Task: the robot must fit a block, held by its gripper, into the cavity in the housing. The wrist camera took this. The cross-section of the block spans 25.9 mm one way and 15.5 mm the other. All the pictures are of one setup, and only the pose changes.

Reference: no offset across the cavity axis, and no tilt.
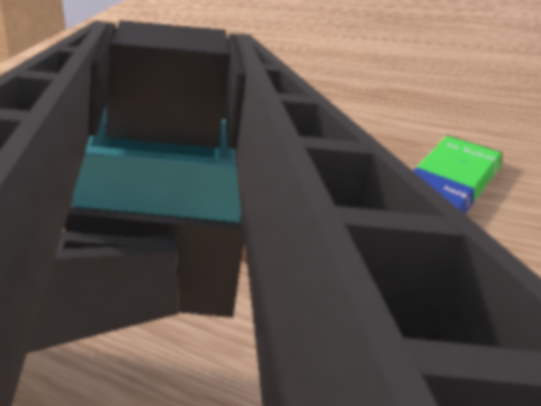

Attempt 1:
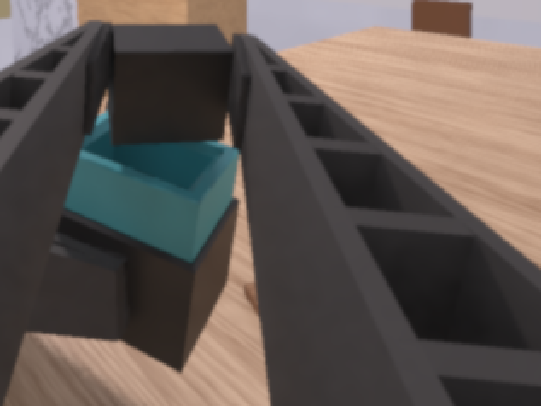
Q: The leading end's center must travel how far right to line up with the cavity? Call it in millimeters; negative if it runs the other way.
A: -2.8

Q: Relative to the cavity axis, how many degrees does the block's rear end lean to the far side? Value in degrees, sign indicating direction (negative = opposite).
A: -7

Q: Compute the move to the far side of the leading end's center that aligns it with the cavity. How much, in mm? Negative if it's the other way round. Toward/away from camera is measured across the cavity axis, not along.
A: -3.5

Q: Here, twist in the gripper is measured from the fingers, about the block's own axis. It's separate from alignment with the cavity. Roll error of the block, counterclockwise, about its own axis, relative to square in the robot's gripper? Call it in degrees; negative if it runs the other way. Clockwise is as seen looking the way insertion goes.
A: 12
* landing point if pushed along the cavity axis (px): (161, 141)

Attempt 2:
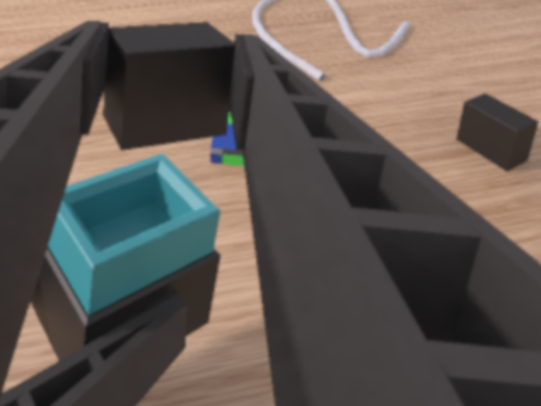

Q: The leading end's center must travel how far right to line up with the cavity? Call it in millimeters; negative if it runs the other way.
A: -5.3

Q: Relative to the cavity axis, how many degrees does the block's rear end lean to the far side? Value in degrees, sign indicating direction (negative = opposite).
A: 3

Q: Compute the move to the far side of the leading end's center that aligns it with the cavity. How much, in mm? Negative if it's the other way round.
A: 1.6

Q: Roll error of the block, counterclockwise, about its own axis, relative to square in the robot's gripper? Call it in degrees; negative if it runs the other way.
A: 24
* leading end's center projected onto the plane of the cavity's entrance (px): (153, 207)

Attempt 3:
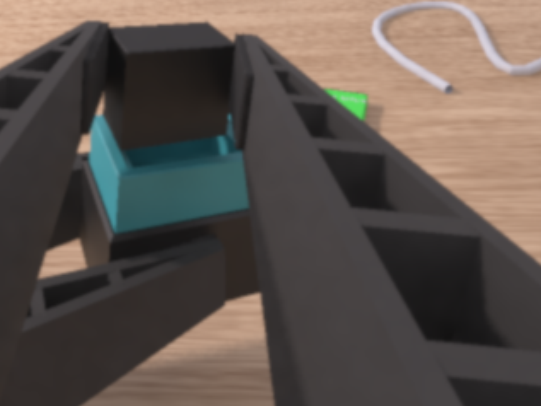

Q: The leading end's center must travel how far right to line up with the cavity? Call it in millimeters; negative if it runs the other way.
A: 3.7

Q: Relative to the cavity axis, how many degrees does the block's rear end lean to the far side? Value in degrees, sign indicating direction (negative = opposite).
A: 0

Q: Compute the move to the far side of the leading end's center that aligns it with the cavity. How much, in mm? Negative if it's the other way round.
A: 1.5

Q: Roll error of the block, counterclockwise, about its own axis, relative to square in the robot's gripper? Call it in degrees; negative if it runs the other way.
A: 23
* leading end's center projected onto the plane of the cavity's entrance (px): (162, 135)

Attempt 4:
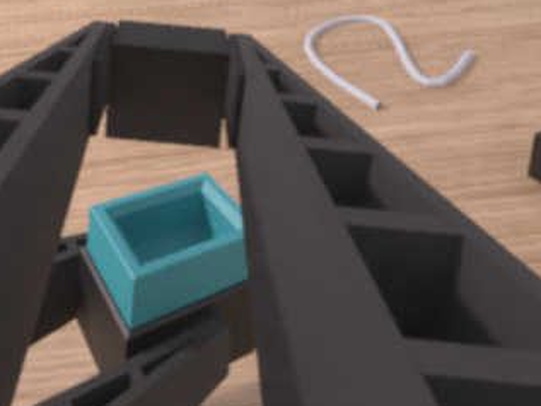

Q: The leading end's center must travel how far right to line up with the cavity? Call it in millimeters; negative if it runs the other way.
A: 5.2

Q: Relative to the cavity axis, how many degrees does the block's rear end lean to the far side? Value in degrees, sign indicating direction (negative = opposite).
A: 0

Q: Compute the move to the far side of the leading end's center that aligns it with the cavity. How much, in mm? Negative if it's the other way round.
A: 2.7

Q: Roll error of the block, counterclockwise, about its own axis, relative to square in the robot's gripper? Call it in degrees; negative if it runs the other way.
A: 0
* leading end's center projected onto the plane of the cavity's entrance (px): (155, 222)

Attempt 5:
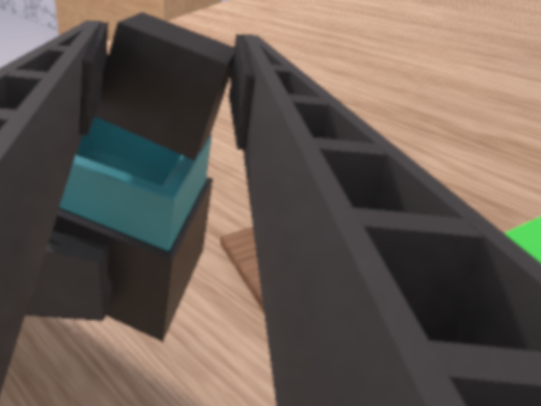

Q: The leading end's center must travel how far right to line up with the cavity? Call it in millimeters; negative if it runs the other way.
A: -6.5

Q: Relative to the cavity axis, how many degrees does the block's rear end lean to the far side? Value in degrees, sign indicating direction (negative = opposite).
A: 8

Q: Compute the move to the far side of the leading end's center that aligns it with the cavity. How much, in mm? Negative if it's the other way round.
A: 2.1

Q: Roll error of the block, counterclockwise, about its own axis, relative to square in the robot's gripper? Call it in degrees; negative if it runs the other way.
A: -16
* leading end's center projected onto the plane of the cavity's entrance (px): (150, 147)

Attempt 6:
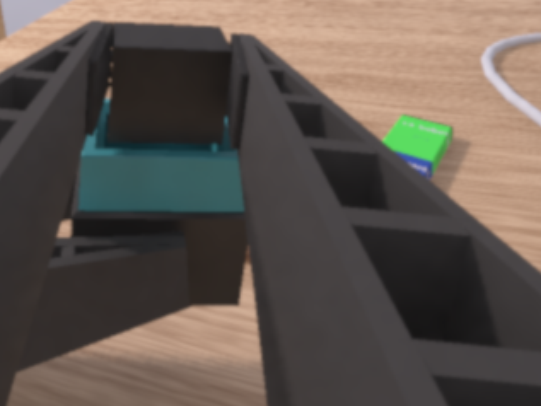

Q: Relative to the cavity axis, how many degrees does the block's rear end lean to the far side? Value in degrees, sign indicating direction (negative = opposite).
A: 0

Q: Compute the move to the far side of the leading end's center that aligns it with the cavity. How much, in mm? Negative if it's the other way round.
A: 0.6

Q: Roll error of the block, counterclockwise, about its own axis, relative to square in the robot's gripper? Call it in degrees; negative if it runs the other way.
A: 7
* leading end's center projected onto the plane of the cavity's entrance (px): (162, 126)

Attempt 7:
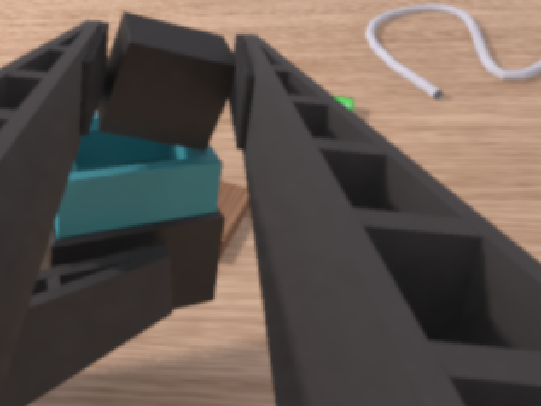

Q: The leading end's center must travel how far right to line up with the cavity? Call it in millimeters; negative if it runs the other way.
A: -4.2

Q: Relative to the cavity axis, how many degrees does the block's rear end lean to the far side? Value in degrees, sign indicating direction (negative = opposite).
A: -4

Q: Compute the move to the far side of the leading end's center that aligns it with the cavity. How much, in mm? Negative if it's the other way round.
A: -1.2

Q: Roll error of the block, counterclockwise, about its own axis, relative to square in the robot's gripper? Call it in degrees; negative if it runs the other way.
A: 12
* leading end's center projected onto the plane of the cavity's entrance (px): (147, 136)
